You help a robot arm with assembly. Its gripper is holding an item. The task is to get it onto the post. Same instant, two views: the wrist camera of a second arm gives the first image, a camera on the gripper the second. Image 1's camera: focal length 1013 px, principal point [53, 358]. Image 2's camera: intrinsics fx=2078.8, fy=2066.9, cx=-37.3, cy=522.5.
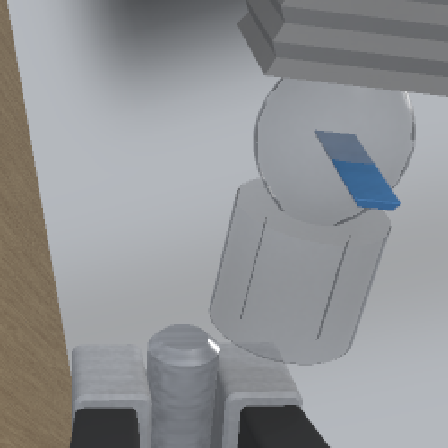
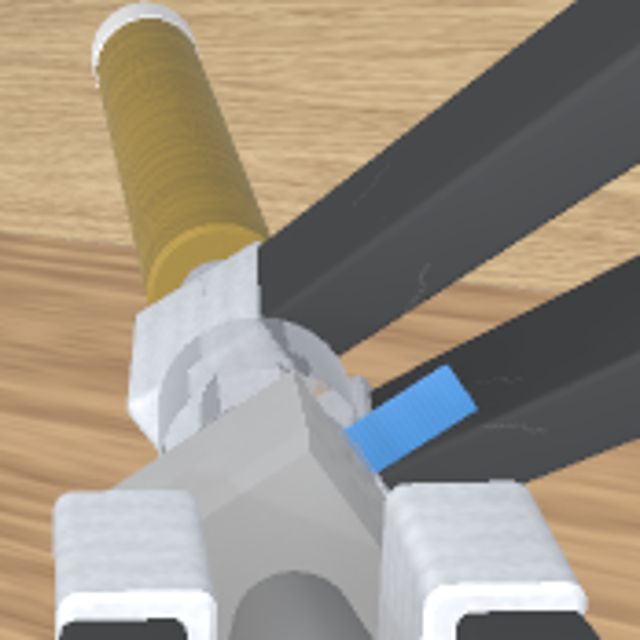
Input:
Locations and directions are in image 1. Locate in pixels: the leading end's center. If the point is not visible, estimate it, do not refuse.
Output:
[280, 324]

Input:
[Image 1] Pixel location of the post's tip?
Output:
[184, 336]

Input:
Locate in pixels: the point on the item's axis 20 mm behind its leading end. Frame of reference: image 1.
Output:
[326, 160]

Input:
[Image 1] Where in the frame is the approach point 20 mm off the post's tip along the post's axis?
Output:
[195, 179]

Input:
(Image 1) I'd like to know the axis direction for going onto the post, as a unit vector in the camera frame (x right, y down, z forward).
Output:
[0.01, 0.83, 0.56]

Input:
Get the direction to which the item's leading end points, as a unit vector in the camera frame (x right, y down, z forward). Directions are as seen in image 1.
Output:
[-0.11, 0.83, 0.55]

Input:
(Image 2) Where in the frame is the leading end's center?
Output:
[254, 409]

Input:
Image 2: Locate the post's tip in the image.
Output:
[280, 497]

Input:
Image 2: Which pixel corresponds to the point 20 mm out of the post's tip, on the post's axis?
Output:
[315, 609]

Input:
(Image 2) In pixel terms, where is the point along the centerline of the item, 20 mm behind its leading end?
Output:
[269, 493]

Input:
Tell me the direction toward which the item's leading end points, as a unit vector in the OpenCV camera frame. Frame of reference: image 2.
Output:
[0.07, -0.37, 0.93]

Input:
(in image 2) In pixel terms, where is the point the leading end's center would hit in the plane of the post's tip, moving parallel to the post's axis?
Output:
[248, 391]

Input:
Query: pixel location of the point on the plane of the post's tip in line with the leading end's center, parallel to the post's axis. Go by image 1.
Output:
[276, 351]

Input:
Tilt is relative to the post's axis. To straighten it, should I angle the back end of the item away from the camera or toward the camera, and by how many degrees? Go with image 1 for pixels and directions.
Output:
Toward the camera, 2 degrees

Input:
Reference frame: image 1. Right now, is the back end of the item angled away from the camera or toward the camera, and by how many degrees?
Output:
Away from the camera, 2 degrees

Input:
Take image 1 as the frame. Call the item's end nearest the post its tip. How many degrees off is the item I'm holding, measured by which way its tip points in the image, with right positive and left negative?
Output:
-7°

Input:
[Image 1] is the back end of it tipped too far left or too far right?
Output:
right

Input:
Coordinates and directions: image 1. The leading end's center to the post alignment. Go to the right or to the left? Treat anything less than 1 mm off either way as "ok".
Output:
left

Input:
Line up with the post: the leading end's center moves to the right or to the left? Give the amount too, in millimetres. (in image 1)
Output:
10.7 mm left

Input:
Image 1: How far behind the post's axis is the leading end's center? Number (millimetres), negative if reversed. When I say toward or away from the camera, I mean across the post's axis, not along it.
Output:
-1.3

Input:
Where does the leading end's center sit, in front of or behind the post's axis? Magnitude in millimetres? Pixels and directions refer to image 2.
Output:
10.8 mm in front

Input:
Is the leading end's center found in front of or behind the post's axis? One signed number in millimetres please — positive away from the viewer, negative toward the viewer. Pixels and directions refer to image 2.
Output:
-10.8
